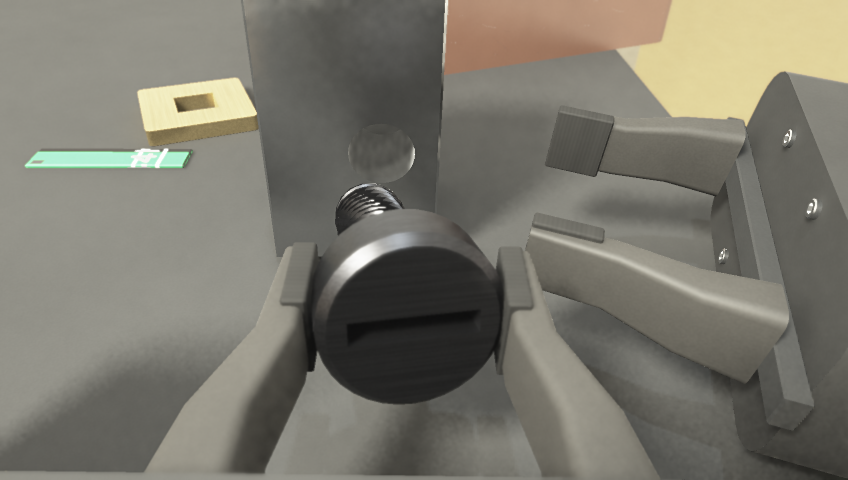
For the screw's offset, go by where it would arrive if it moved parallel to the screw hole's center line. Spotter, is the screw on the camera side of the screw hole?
No
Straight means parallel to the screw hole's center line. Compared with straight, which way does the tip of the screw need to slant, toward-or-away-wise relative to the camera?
Toward the camera
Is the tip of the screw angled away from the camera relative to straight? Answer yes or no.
yes
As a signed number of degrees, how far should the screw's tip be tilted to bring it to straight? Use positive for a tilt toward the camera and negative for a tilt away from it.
+15°
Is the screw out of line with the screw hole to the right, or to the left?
left
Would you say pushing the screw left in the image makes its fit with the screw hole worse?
Yes
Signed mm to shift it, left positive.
-3.3 mm
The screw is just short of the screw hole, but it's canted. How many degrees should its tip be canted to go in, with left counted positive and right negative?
-9°
